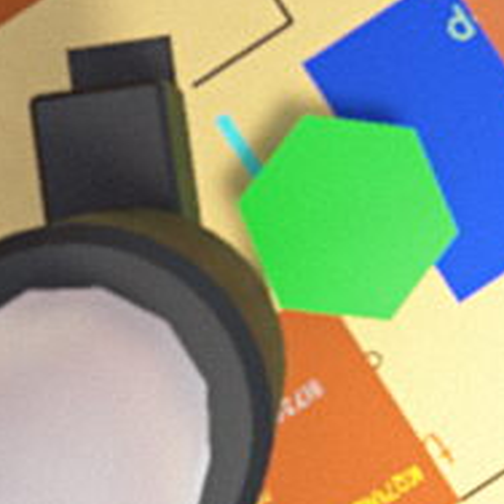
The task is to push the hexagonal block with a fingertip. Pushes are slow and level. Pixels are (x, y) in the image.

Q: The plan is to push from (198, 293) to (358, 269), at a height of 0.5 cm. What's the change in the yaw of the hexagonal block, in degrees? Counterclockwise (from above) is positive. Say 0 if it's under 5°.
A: 29
